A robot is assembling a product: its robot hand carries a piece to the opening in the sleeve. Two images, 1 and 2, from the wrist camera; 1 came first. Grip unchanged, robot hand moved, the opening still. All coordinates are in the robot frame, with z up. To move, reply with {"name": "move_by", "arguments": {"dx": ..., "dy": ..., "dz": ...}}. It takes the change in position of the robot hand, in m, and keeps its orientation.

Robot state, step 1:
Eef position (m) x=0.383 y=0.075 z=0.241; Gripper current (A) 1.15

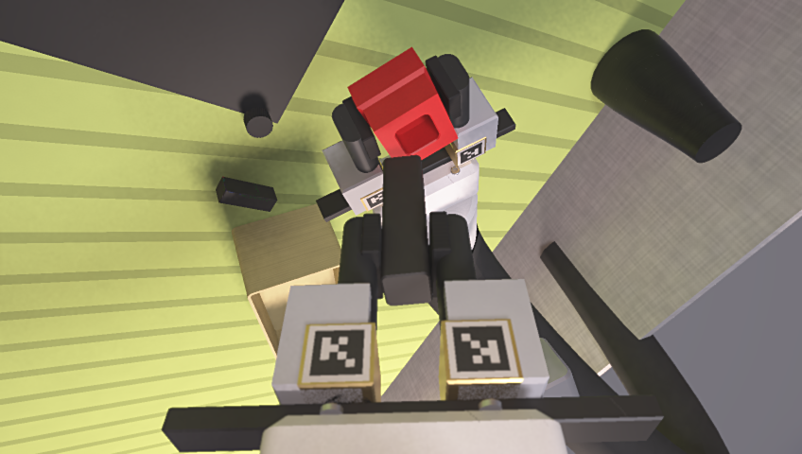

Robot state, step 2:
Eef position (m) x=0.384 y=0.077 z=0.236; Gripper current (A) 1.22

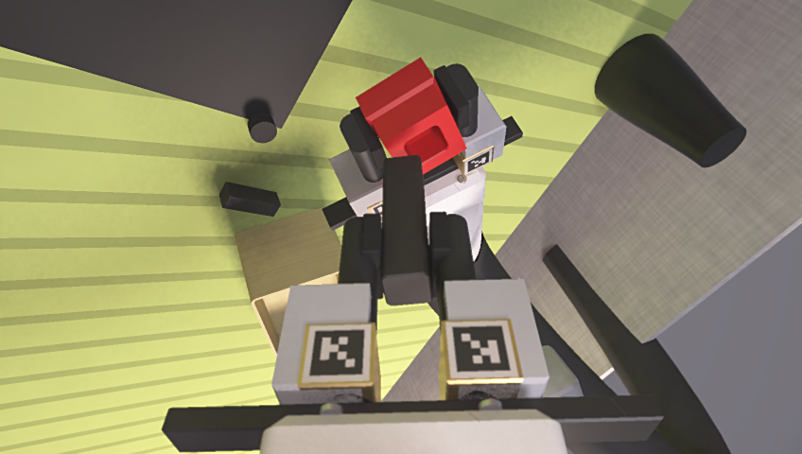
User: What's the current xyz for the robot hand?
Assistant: x=0.384 y=0.077 z=0.236
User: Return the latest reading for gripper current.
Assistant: 1.22 A
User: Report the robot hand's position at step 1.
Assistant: x=0.383 y=0.075 z=0.241
